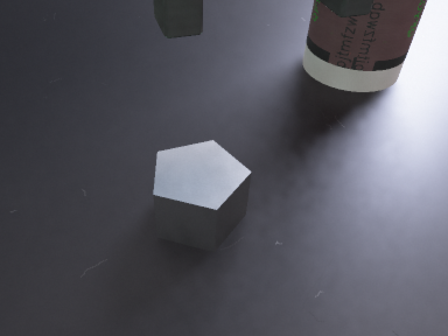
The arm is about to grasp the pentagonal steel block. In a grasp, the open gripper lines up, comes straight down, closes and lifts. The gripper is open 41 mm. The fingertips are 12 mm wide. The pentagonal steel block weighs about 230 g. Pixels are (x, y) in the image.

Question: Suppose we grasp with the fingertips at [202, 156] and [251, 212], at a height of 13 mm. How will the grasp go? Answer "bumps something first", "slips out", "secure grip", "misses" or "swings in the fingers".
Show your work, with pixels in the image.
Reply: Way in: clear.
The fingers overlap it by 14 mm from their tips.
Width at the pads: 31 mm
Once gripped, the pads press on it about 20° from head-on.
Weight: about 230 g
Center of mass: [198, 194], 15 mm horizontally from the middle of where it's gripped
The pads can hold that.
Answer: secure grip
